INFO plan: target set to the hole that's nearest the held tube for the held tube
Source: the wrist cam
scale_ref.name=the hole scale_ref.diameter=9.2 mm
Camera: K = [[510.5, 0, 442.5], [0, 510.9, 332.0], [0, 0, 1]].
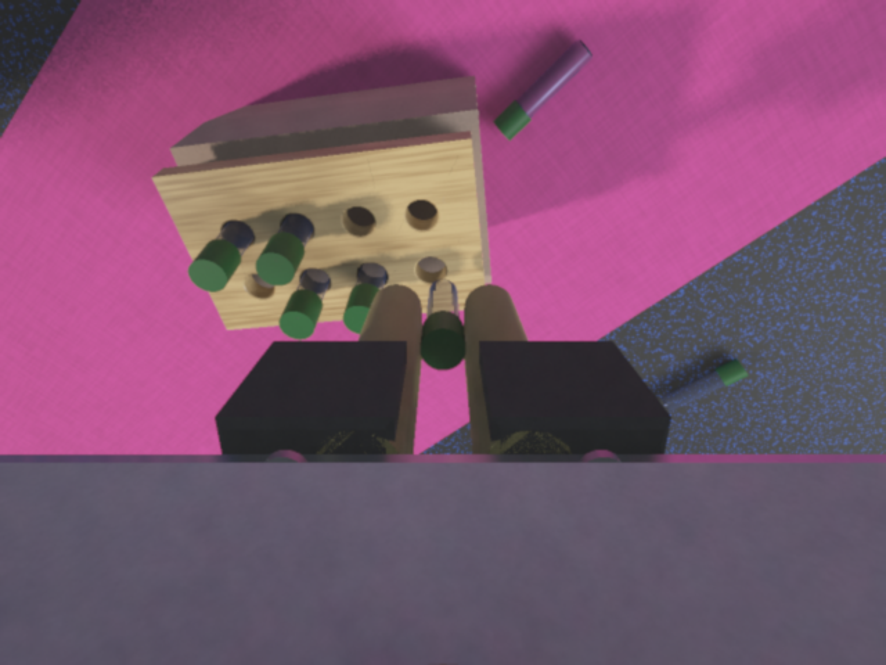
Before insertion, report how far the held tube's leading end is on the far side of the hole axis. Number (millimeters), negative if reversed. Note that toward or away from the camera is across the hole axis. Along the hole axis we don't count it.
-0.5
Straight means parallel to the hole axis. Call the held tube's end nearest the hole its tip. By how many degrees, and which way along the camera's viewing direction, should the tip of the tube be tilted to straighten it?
16° toward the camera
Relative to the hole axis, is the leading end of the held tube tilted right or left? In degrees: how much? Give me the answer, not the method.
Left, 1 degree
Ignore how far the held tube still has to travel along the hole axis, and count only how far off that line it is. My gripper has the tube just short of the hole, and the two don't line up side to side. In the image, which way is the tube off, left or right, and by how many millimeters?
Right, 4.0 mm
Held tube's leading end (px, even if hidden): [443, 291]
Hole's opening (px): [430, 270]
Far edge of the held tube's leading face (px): [442, 304]
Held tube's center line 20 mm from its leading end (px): [443, 317]
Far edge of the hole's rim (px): [429, 283]
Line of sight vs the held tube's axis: 18 degrees
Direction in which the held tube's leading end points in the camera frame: [0.00, -0.38, 0.92]
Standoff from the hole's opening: 11.4 mm
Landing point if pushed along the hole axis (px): [444, 270]
